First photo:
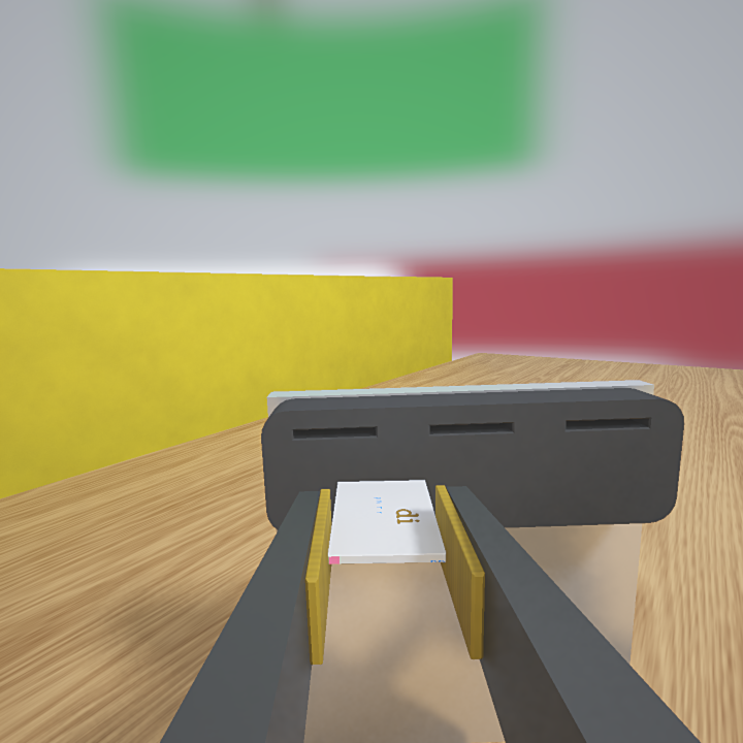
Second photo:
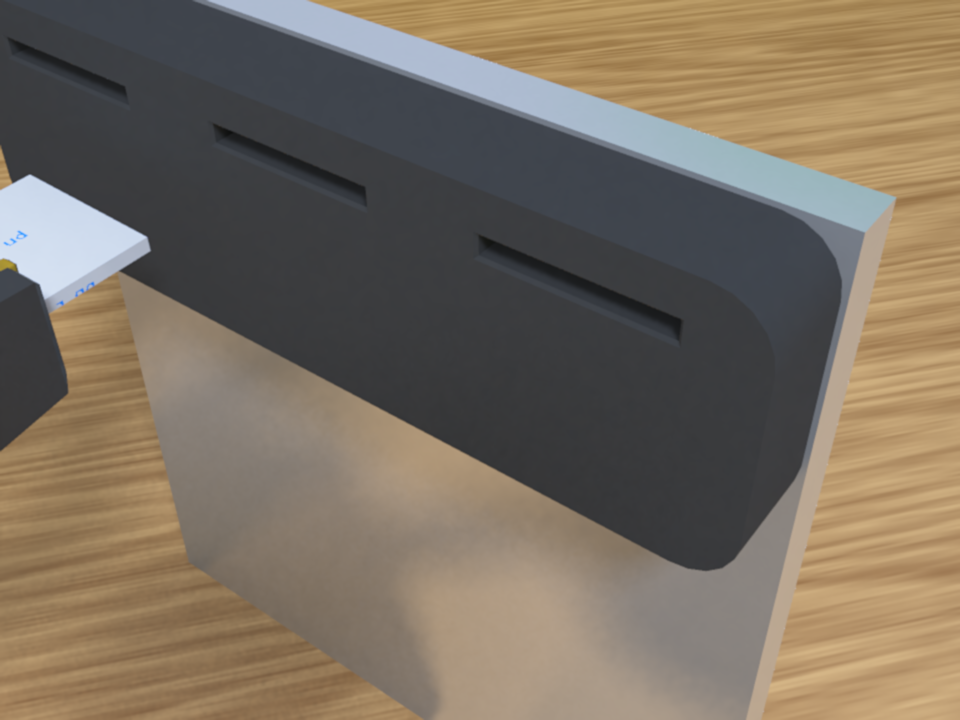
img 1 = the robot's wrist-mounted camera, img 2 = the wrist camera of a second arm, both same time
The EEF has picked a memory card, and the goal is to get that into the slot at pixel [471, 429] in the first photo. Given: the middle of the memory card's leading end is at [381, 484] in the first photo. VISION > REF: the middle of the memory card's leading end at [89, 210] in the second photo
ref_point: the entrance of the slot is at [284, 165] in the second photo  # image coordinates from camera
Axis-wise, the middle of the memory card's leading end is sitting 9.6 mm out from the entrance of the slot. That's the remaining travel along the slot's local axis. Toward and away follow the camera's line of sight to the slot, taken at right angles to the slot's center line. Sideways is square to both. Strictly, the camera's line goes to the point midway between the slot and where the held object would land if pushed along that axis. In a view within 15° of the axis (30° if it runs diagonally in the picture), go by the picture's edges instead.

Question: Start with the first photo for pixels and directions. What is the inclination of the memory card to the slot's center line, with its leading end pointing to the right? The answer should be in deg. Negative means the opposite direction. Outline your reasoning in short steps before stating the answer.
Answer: Leading end at [381, 484]
30 mm back along its center line: [386, 553]
If it were straight, that would be at [390, 548]
The difference has a component of 5.3 px to the left
At about 4.76 px/mm, that's 5.3 / 4.76 = 1.1 mm
Its rear end leans asin(1.1 / 30) = 2° that way, so its leading end points to the right
Answer: 2
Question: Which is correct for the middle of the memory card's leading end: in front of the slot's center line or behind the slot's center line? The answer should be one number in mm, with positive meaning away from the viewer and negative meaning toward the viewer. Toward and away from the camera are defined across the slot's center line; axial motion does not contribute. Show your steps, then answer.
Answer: The first photo: leading end at [381, 484], slot at [471, 429]
The second photo: leading end at [89, 210], slot at [284, 165]
Let g be the gap along the axis, d the offset away from the first photo's camera, and s the offset to the right in the first photo
s ≈ -30.0 mm
In the first photo it looks -3.6 mm out along the axis: 0.4 g + 0.88 d + 0.26 s = -3.6
In the second photo it looks 24.7 mm out along the axis: 0.81 g + 0.16 d - 0.56 s = 24.7
Solving: g = 9.7 mm, d = 0.4 mm
Answer: 0.4
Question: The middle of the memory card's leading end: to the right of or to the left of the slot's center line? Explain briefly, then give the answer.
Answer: Leading end at [381, 484], slot at [471, 429]
Gap along the axis ≈ 9.6 mm
Pushed straight in, it lands at [379, 470]
Its miss has a component of 100.7 px to the left
Scale that way ≈ 3.36 px/mm
Offset = 100.7 / 3.36 = 30.0 mm
Answer: Left
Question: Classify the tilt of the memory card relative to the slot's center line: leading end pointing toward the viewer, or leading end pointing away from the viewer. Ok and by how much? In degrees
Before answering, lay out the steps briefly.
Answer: If it were straight, the memory card would be seen about 26° from end-on
It's seen about 27° from end-on
Its rear end leans 27 - 26 = 1° away from the viewer, so its leading end points toward the viewer
Answer: Toward, 1°
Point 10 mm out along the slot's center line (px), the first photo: [481, 440]
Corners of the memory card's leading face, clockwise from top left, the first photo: [338, 481], [424, 479], [424, 486], [338, 488]
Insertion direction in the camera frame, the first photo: [-0.01, -0.17, 0.99]
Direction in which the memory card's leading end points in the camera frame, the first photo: [0.02, -0.20, 0.98]
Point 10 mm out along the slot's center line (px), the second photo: [222, 202]
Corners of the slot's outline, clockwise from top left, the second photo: [210, 124], [363, 188], [364, 209], [213, 143]
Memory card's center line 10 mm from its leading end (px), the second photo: [24, 247]
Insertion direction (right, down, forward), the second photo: [0.60, -0.52, 0.61]
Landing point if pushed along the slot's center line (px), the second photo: [146, 179]
